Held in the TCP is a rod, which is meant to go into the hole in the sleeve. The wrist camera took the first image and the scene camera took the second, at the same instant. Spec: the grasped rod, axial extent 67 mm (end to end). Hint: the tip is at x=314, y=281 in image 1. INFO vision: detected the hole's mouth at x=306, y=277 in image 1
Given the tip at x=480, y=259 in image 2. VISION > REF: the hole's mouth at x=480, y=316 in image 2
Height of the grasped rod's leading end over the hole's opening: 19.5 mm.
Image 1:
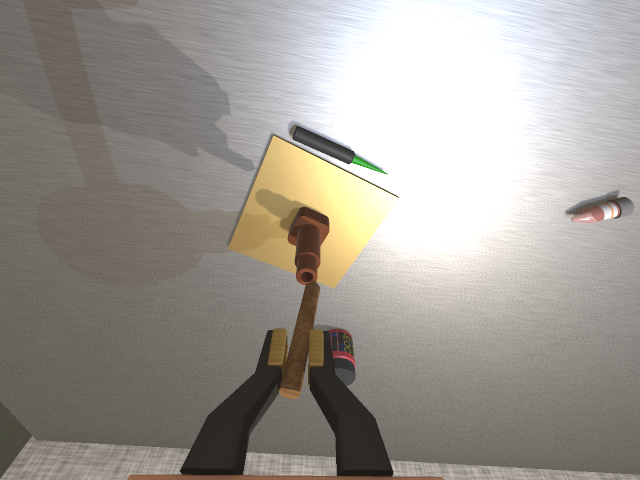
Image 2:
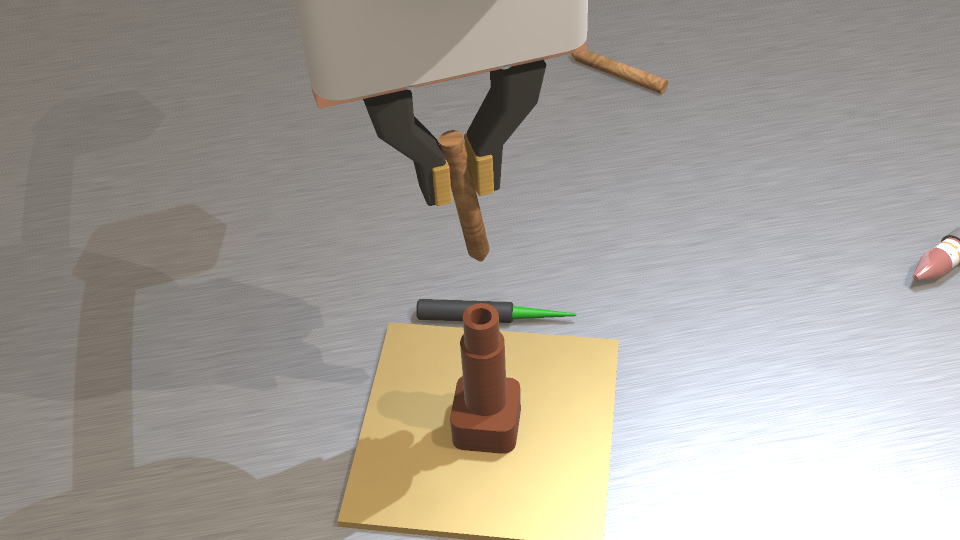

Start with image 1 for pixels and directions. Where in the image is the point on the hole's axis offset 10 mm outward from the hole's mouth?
x=306, y=287

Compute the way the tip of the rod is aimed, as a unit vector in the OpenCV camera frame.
[0.13, -0.56, 0.82]

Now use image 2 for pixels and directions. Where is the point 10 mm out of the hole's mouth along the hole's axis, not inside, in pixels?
x=479, y=299

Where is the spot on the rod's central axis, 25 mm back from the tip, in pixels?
x=470, y=217

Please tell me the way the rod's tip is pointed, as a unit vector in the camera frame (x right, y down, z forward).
[0.17, 0.66, 0.73]

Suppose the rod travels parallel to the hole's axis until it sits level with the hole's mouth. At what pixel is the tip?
x=482, y=291

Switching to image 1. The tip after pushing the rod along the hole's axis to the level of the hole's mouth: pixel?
x=314, y=261

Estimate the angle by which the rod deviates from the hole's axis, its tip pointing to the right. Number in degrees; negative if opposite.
8

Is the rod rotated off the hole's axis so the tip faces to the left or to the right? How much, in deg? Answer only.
Right, 8°

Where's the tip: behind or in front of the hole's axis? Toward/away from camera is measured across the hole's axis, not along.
In front

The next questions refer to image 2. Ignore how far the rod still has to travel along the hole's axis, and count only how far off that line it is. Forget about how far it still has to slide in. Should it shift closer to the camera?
Yes
